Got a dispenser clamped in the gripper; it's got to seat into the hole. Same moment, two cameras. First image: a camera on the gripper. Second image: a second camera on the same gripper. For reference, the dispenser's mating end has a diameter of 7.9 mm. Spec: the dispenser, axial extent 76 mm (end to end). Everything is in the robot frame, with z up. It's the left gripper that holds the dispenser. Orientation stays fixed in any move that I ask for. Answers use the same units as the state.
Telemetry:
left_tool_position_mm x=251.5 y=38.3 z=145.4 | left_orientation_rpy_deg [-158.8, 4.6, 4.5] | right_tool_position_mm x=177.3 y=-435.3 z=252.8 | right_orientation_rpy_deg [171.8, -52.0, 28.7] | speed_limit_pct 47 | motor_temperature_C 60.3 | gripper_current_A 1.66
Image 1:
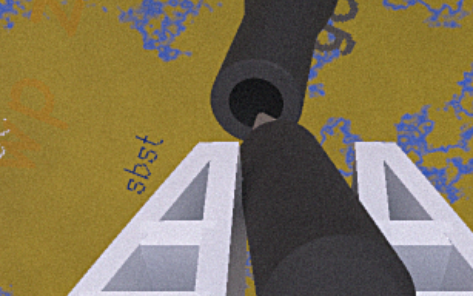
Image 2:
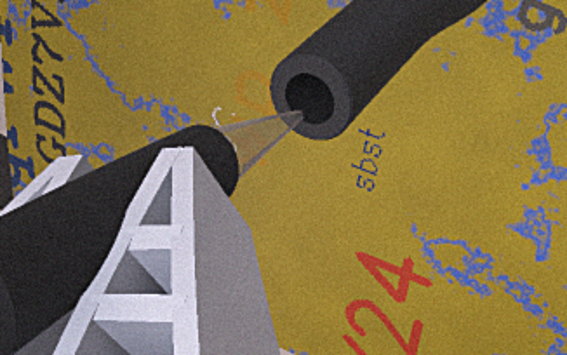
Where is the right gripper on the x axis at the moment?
177.3
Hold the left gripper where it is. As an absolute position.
x=251.5 y=38.3 z=145.4
